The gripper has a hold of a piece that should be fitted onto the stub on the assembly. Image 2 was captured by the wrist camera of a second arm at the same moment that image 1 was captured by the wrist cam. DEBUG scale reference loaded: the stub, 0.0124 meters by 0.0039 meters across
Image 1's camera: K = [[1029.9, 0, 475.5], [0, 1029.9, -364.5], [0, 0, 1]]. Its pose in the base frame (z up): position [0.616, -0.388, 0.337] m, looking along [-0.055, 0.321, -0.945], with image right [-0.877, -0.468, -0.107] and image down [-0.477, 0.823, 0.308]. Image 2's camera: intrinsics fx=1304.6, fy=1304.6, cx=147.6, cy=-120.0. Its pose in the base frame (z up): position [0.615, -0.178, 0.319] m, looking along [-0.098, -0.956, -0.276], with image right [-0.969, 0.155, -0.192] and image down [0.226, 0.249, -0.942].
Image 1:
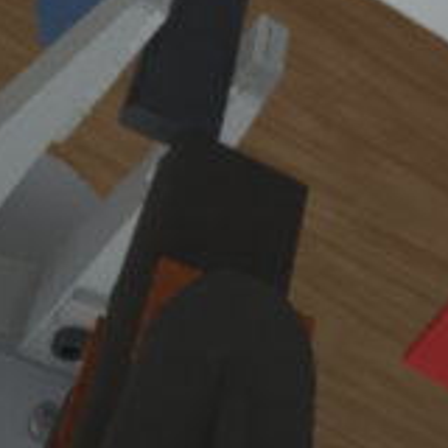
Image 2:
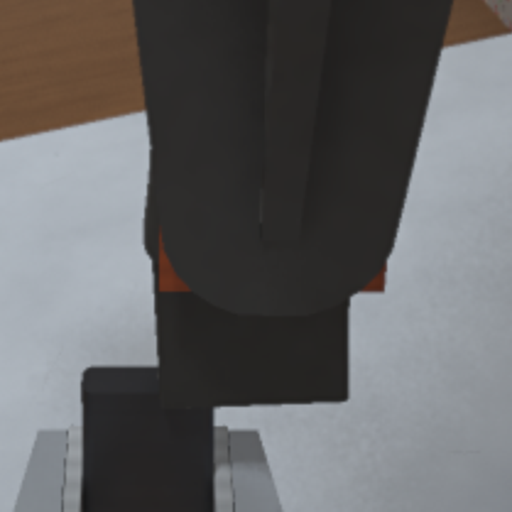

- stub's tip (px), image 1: (168,133)
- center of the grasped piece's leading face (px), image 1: (234,172)
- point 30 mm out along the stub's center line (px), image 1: (97,407)
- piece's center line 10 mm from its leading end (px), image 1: (212,253)
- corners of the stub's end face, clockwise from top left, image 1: (130,103), (222,144), (205,163), (114,122)
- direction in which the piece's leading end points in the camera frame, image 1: [0.04, -0.45, 0.89]
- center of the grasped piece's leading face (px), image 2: (251,374)
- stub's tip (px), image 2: (148,379)
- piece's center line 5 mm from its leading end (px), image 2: (250,330)
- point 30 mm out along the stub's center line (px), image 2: (148,84)
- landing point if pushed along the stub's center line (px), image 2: (251,382)
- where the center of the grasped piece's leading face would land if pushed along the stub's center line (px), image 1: (235,166)
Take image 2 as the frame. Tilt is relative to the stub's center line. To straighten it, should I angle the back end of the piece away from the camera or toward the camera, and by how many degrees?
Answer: Away from the camera, 5 degrees
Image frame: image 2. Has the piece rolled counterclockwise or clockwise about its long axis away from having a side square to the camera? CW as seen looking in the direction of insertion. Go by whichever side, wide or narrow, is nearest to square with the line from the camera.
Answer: counterclockwise
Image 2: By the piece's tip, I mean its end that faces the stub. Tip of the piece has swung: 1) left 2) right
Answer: 2
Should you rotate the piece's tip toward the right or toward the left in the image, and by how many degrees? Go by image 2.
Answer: Toward the left, 3°
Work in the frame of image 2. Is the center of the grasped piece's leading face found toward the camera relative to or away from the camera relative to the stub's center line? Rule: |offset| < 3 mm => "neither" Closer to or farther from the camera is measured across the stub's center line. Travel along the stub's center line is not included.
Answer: neither
